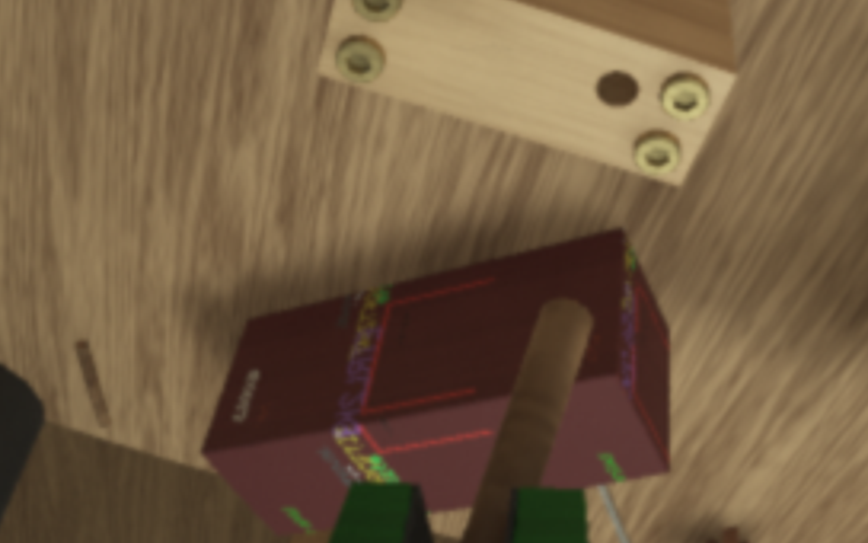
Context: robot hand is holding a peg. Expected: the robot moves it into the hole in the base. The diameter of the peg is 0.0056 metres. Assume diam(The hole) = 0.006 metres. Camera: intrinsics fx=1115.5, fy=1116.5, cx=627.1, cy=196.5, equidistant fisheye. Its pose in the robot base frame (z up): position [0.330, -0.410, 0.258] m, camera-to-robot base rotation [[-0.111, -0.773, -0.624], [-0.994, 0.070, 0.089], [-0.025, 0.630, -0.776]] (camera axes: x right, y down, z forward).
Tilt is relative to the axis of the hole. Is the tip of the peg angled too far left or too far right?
Too far right

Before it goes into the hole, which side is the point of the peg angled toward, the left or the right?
It's angled toward the right.

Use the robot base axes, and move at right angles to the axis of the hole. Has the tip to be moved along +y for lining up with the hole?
no

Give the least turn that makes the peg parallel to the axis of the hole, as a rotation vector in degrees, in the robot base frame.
[13, 8, 0]

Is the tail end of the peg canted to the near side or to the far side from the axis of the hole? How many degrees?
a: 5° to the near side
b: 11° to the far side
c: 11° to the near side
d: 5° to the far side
b

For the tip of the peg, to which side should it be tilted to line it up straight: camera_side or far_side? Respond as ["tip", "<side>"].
["tip", "far_side"]

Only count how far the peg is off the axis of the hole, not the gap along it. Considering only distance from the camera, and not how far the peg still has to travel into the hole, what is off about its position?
It is too far from the camera

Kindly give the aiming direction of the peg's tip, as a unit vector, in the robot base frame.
[0.14, -0.23, -0.96]
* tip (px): (568,311)
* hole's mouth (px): (617,89)
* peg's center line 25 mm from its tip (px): (499,516)
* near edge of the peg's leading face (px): (568,299)
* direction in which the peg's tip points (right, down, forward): [0.24, -0.73, 0.64]
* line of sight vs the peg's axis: 57°
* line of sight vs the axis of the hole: 34°
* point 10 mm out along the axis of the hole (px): (614,132)
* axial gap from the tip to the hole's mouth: 4.21 cm
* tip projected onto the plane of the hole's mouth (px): (589,92)
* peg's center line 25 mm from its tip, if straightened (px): (552,501)
